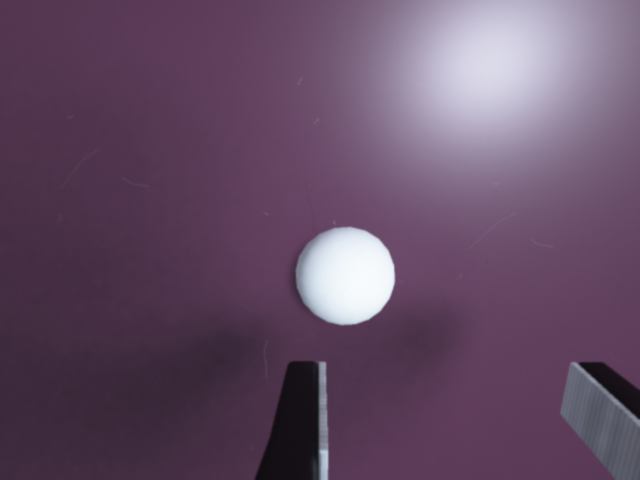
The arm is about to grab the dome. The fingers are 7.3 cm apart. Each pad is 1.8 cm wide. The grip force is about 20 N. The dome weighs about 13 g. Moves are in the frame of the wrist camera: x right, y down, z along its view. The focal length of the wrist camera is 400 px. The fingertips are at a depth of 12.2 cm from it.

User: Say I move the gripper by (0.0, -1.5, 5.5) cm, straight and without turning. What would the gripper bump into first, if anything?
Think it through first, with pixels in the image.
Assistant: Path of the gripper's tip: (444, 387) to (405, 306)
Height above the table: 6.1 cm to 0.4 cm
After 4.2 cm, a finger hits the dome at (322, 302).
Answer: The dome
